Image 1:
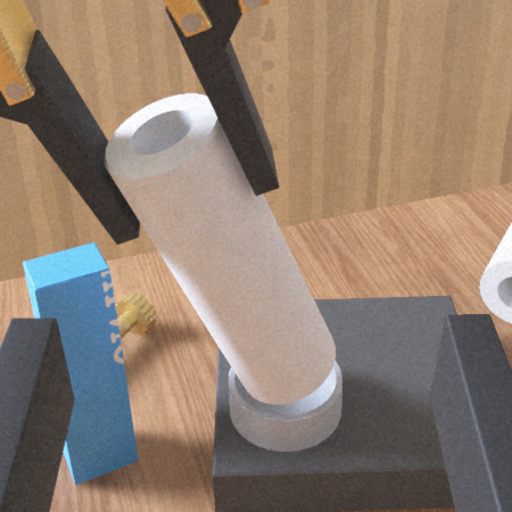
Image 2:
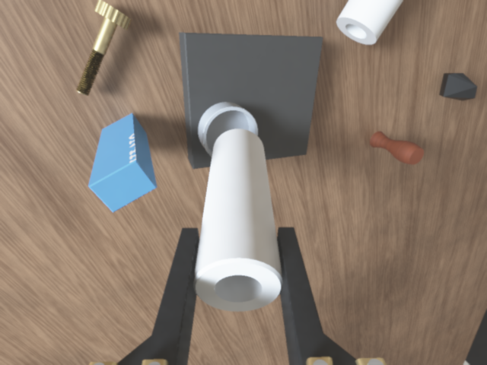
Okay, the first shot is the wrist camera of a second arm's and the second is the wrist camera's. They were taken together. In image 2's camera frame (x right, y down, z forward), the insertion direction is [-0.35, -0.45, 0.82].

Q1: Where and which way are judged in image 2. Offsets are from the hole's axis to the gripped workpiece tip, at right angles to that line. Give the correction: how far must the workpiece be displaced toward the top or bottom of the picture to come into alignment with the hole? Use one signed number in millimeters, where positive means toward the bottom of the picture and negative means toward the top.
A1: -6.9 mm

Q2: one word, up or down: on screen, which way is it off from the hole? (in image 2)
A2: down

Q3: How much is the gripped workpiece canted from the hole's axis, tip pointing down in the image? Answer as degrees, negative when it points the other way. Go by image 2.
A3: -8

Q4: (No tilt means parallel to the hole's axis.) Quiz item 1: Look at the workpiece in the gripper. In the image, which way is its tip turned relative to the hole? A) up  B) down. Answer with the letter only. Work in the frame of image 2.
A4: A

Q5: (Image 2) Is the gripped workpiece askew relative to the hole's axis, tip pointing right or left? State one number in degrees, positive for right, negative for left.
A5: 19

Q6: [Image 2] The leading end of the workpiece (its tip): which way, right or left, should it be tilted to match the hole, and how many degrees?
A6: Left, 19°
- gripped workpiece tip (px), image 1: [287, 360]
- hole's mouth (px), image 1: [285, 377]
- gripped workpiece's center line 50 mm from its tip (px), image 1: [235, 266]
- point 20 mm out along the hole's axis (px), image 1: [285, 335]
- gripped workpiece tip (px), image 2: [238, 152]
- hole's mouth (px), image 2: [231, 136]
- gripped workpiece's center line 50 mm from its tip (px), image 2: [238, 198]
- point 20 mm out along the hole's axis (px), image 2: [240, 145]
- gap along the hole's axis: 14.3 mm
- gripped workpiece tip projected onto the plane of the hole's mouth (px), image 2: [232, 145]
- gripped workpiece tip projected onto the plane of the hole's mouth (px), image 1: [287, 390]
